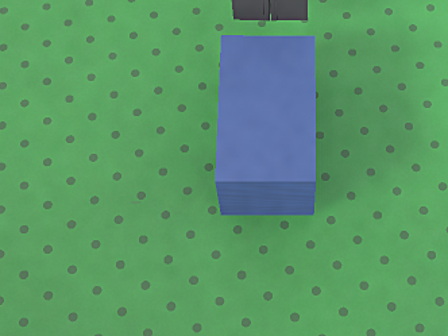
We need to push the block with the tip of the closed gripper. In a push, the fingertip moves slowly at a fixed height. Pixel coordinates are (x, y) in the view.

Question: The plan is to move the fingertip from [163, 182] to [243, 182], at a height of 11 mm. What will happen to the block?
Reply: It slides, and turns counterclockwise by about 30° (seen from above).
